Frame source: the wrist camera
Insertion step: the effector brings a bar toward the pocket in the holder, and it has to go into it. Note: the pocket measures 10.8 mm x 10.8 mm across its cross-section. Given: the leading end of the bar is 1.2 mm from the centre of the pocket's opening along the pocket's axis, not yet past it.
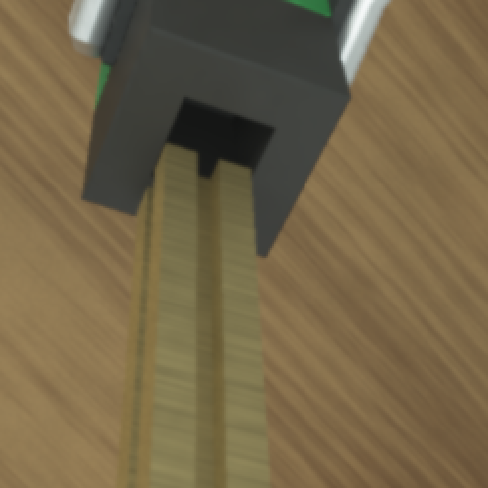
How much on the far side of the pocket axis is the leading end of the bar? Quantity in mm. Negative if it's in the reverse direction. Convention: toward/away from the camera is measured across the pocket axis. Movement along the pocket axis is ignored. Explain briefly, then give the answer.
Leading end at (193, 190), pocket at (212, 152)
Gap along the axis ≈ 1.2 mm
Pushed straight in, it lands at (193, 185)
Its miss has a component of 32.6 px away from the camera
Scale that way ≈ 7.55 px/mm
Offset = 32.6 / 7.55 = 4.3 mm
=> 4.3

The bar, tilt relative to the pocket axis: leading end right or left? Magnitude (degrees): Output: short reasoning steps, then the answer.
Leading end at (193, 190)
30 mm back along its center line: (191, 379)
If it were straight, that would be at (193, 371)
The difference has a component of 2.7 px left
At about 10.95 px/mm, that's 2.7 / 10.95 = 0.2 mm
Its back end leans asin(0.2 / 30) = 0° that way
=> 0°

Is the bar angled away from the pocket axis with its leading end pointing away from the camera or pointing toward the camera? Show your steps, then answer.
Leading end at (193, 190)
30 mm back along its center line: (191, 379)
If it were straight, that would be at (193, 371)
The difference has a component of 8.4 px away from the camera
At about 8.07 px/mm, that's 8.4 / 8.07 = 1.0 mm
Its back end leans asin(1.0 / 30) = 2° that way, so its leading end points toward the camera
=> Toward

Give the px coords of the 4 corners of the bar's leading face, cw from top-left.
(165, 142), (250, 169), (218, 235), (137, 212)

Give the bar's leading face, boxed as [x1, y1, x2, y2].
[137, 142, 250, 235]

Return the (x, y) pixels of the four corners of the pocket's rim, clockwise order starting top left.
(184, 96), (276, 128), (238, 204), (150, 175)

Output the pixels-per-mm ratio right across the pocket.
9.0

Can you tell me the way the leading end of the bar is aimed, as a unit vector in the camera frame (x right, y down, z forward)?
[0.00, -0.63, 0.78]

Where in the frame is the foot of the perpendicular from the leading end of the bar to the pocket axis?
(212, 157)

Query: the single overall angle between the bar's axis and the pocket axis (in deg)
2
